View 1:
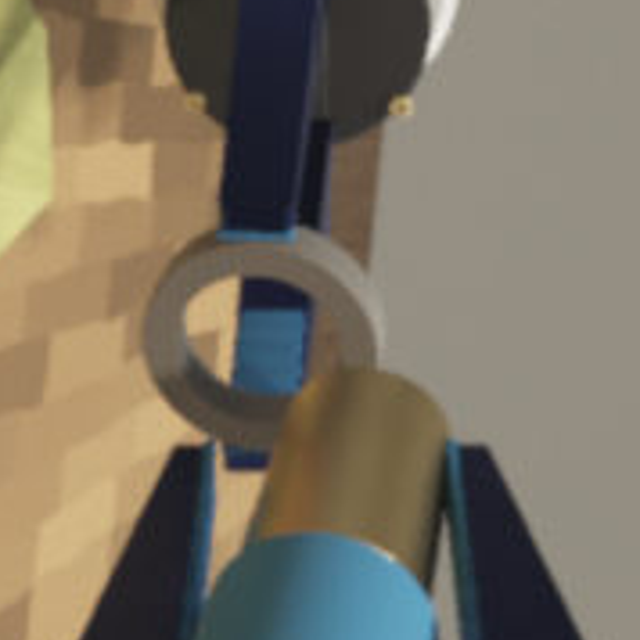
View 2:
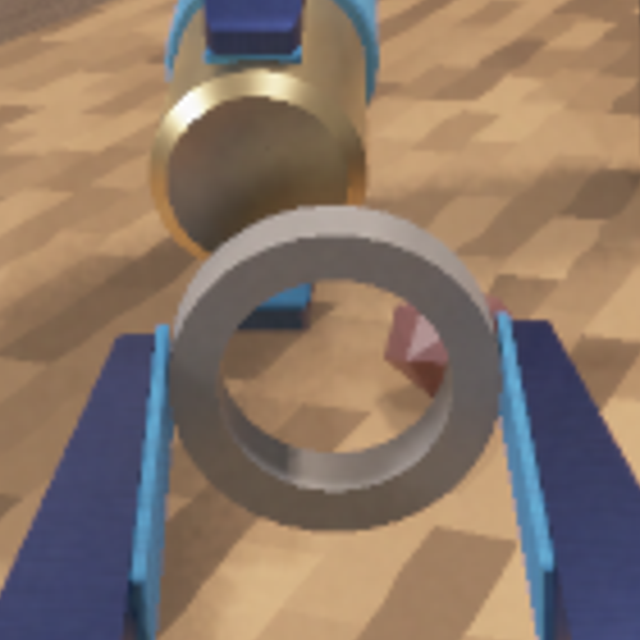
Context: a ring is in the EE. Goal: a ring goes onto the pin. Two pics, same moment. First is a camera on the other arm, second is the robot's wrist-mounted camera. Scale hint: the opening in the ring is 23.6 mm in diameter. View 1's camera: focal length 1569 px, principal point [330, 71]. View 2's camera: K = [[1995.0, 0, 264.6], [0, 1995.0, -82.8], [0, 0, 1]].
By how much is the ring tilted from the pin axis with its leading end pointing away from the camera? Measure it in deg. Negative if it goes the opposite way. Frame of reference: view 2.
-2
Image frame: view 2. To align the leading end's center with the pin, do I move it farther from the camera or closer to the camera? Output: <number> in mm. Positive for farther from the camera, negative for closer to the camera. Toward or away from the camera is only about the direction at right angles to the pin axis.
-15.6
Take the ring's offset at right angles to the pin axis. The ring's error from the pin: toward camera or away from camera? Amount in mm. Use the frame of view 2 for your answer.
Away from camera, 15.6 mm.
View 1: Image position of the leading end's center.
[259, 350]
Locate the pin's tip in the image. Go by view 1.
[369, 434]
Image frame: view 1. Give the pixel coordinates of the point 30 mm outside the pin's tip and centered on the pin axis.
[395, 325]
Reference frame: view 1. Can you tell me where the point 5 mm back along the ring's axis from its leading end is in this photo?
[264, 332]
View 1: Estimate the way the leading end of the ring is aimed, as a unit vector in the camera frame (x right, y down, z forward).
[-0.12, 0.37, -0.92]
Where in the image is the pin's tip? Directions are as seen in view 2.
[257, 182]
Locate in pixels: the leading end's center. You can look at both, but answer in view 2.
[333, 352]
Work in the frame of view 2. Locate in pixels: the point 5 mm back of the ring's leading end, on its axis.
[334, 376]
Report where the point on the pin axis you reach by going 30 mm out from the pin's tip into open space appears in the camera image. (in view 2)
[241, 307]
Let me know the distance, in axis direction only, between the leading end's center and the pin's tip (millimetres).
6.3 mm
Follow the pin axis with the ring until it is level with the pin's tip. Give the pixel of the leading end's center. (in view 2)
[334, 325]
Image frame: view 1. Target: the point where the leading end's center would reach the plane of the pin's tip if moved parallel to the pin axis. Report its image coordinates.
[249, 374]
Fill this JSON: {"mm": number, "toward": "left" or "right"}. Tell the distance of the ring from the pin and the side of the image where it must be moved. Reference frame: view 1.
{"mm": 17.8, "toward": "right"}
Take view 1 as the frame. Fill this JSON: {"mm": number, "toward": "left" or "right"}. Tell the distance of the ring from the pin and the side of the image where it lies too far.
{"mm": 17.8, "toward": "left"}
